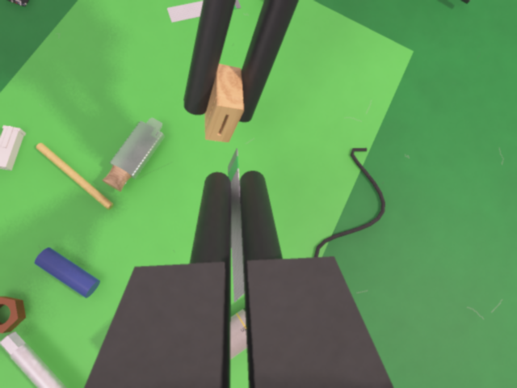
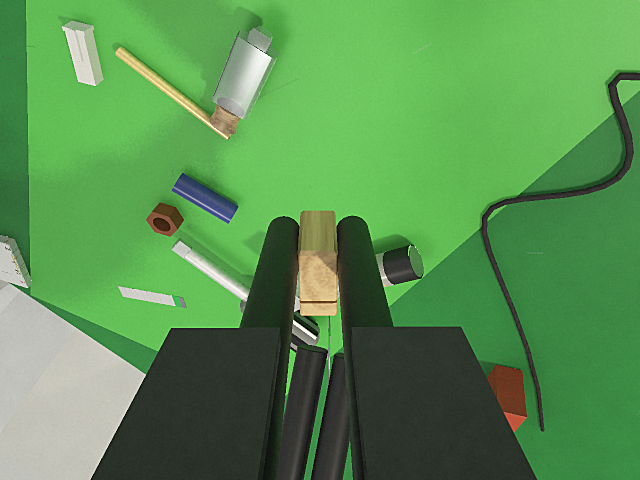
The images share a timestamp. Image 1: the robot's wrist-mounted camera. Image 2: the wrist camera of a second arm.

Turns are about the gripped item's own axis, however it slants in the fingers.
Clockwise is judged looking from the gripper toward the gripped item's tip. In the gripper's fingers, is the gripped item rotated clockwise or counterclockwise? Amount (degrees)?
Clockwise, 18°
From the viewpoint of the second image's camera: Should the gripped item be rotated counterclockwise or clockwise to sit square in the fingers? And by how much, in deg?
Clockwise, 18°
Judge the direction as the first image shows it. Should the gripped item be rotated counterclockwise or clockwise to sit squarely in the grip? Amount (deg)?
Counterclockwise, 18°
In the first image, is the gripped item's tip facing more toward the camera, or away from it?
Away
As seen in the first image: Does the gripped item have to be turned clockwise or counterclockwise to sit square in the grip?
Counterclockwise
